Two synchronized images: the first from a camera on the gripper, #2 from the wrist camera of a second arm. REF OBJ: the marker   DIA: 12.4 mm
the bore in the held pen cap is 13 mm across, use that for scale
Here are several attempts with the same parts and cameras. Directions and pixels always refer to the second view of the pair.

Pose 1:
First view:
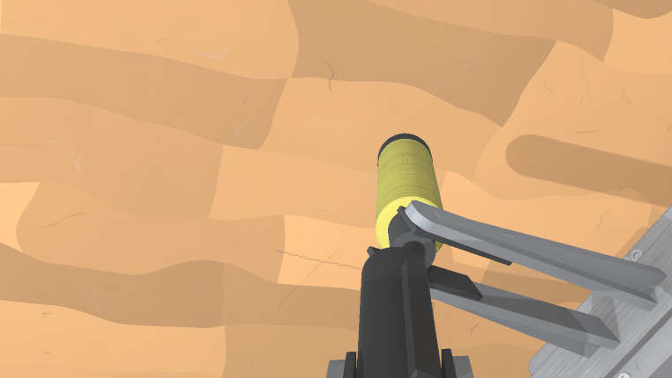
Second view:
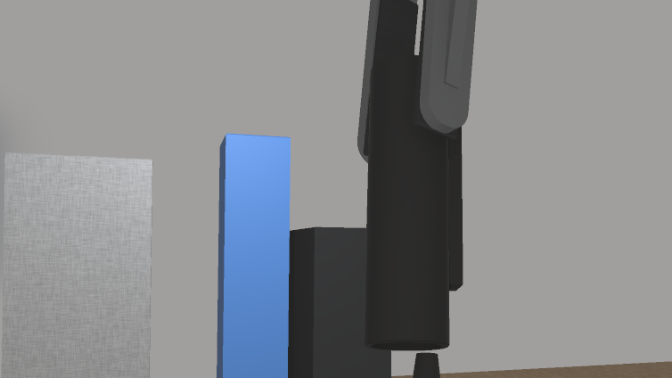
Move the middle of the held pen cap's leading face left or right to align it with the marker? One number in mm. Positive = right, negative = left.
3.6

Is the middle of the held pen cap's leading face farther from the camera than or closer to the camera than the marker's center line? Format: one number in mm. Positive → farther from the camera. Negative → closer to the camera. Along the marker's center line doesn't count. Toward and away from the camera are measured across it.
3.3
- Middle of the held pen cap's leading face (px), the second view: [406, 346]
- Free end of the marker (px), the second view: [426, 354]
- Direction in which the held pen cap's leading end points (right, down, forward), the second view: [0.00, 0.97, -0.25]

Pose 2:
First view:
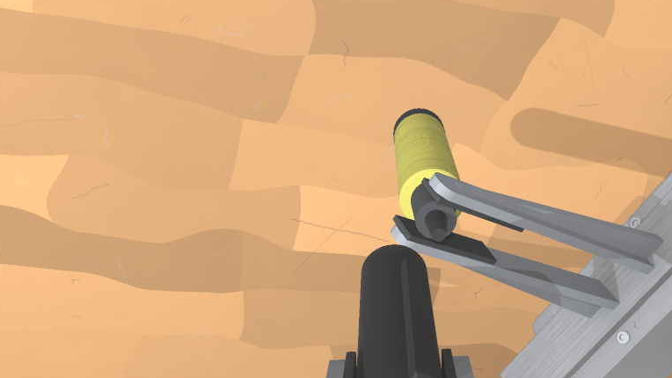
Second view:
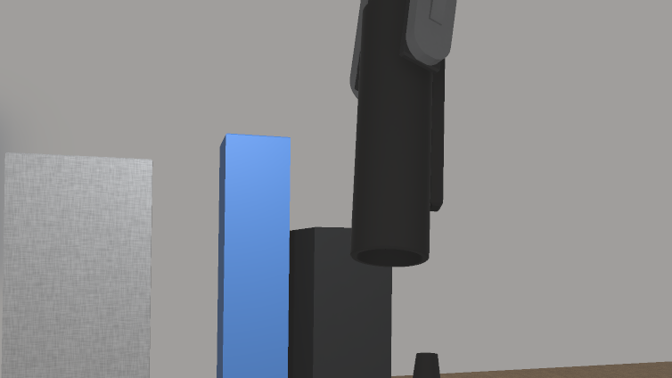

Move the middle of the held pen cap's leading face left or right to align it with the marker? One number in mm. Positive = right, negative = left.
7.2

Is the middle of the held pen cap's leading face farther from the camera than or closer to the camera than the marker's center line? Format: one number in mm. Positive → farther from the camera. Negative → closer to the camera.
9.5
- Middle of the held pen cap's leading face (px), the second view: [389, 257]
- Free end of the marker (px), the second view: [426, 354]
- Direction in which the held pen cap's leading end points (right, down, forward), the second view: [-0.02, 0.96, -0.28]

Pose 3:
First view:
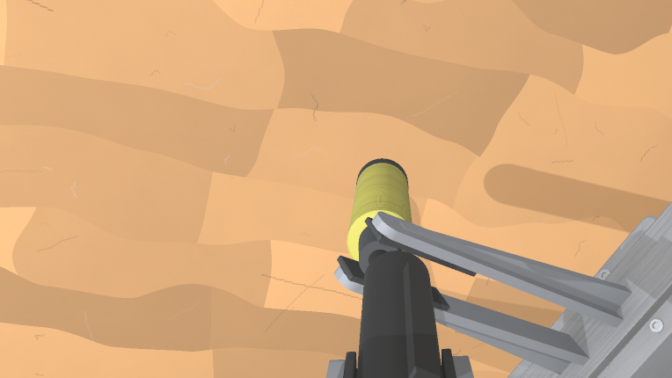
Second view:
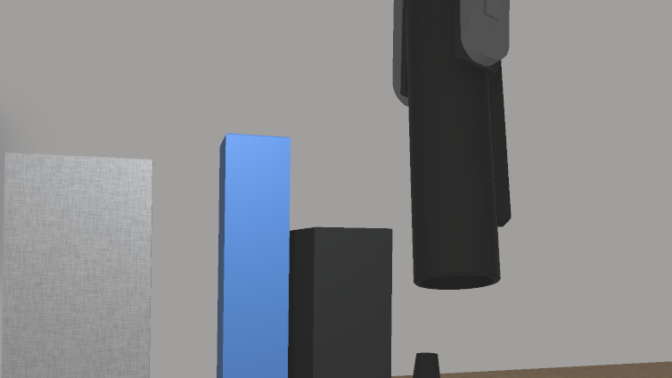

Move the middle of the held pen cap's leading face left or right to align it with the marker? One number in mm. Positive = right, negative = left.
-5.0

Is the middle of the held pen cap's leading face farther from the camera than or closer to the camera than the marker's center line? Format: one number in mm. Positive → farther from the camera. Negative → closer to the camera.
-1.5
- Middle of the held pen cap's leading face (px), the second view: [457, 282]
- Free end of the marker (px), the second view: [426, 354]
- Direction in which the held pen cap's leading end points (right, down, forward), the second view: [0.03, 0.97, -0.24]

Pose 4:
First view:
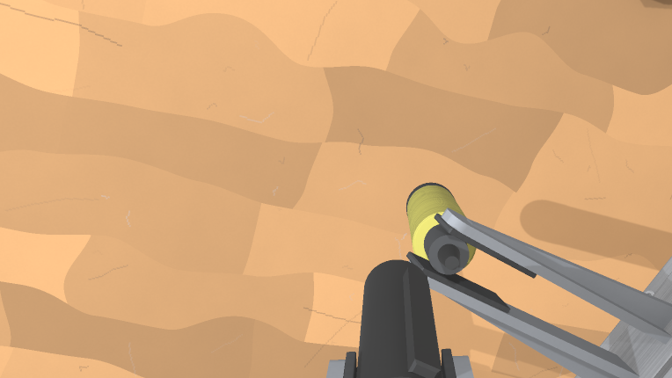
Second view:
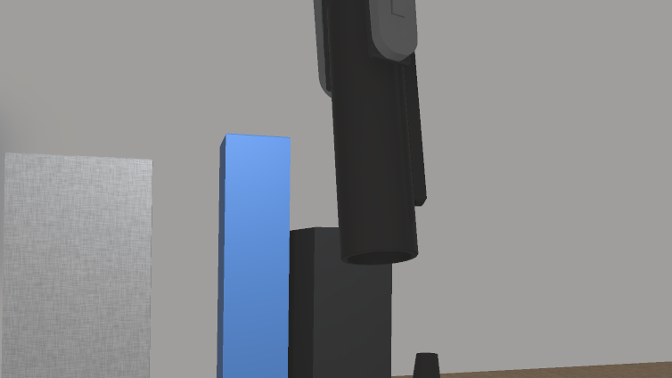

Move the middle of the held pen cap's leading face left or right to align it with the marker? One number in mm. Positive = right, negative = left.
9.2

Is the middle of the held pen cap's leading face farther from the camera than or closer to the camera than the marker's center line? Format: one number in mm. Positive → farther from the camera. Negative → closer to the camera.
11.4
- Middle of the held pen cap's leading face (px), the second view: [379, 258]
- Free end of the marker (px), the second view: [426, 354]
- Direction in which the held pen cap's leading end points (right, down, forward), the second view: [0.08, 0.97, -0.21]

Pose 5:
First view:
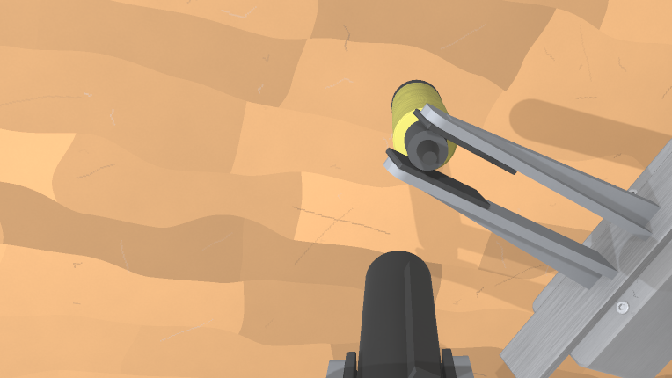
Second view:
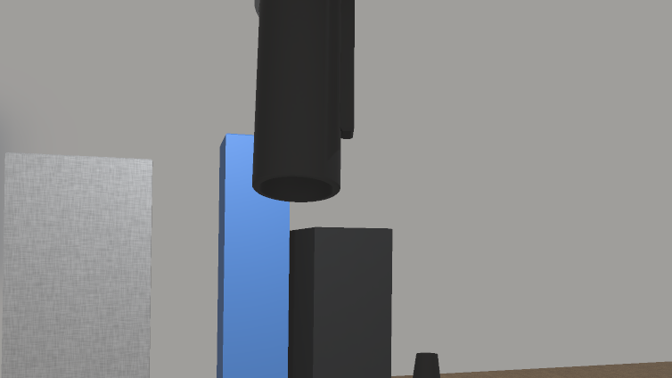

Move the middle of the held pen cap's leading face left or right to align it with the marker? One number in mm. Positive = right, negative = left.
23.8

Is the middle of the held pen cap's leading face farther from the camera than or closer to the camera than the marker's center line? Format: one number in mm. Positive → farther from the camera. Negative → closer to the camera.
-3.6
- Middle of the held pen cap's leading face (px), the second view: [296, 189]
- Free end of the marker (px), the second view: [426, 354]
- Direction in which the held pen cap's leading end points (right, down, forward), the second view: [0.02, 0.97, -0.26]
